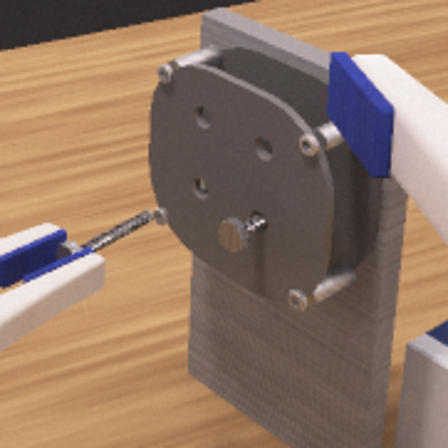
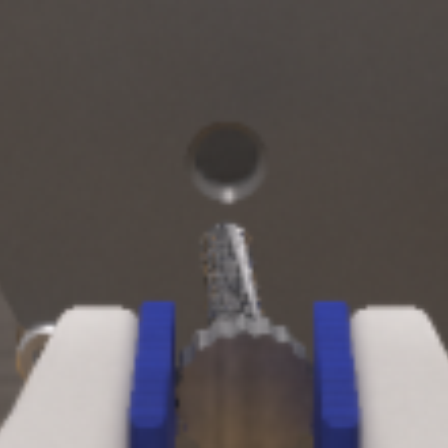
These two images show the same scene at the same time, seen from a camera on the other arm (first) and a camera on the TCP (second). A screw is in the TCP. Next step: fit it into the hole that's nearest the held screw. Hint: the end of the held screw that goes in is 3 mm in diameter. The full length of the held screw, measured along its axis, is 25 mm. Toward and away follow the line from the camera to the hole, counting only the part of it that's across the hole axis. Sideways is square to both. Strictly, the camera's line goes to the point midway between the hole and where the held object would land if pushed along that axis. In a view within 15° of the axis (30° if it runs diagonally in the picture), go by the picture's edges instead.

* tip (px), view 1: (149, 215)
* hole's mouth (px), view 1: (199, 188)
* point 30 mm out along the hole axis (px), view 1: (100, 233)
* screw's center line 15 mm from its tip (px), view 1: (100, 242)
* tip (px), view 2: (225, 245)
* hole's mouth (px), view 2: (227, 161)
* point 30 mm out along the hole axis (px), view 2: (223, 300)
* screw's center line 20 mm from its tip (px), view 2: (241, 365)
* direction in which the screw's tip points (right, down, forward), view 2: [-0.05, -0.25, 0.97]
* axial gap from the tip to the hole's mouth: 15.6 mm
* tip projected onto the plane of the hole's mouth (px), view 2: (227, 177)
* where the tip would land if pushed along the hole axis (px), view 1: (199, 192)

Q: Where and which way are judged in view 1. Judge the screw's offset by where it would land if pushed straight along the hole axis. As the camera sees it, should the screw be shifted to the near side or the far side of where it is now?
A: the near side

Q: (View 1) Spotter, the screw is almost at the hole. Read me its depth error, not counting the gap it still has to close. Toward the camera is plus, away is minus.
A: -0.7 mm

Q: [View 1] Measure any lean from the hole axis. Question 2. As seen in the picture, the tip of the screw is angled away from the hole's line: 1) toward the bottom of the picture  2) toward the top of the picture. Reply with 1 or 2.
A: 2

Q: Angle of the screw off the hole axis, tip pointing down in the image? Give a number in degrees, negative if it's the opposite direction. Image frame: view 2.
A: -2.0

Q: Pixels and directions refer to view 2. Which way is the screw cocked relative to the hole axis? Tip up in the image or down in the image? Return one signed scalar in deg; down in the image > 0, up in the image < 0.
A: -2.0
